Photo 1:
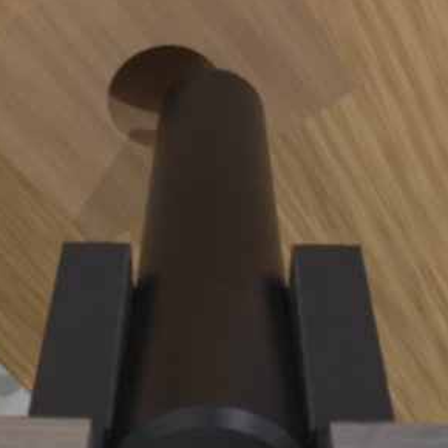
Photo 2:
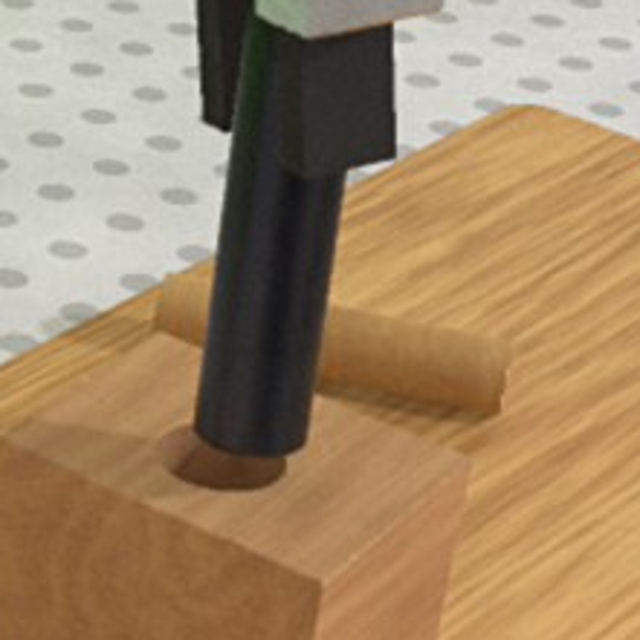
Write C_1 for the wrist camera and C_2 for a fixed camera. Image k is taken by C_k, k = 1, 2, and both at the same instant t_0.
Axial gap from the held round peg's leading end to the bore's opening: 10.0 mm
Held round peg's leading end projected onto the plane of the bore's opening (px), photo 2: (242, 479)
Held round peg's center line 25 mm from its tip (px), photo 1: (211, 167)
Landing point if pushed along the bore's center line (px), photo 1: (204, 93)
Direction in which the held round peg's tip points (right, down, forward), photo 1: [0.02, -0.41, 0.91]
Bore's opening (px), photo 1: (166, 98)
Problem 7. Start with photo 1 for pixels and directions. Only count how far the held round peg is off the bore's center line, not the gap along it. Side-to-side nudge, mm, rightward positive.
-9.2 mm
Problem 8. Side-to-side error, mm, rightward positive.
9.2 mm
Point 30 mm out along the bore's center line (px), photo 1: (183, 168)
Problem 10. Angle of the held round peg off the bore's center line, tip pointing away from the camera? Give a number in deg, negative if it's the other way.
7
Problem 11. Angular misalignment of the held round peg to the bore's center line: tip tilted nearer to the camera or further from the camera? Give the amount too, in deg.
7 degrees further
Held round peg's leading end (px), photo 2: (248, 439)
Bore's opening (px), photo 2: (221, 456)
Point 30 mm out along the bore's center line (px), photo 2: (238, 336)
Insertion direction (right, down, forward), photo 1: [-0.15, -0.48, 0.86]
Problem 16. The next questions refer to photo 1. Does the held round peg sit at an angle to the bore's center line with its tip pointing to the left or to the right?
Right
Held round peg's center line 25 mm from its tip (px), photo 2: (264, 328)
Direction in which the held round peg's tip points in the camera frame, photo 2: [-0.06, 0.95, 0.32]
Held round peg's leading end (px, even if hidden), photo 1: (211, 114)
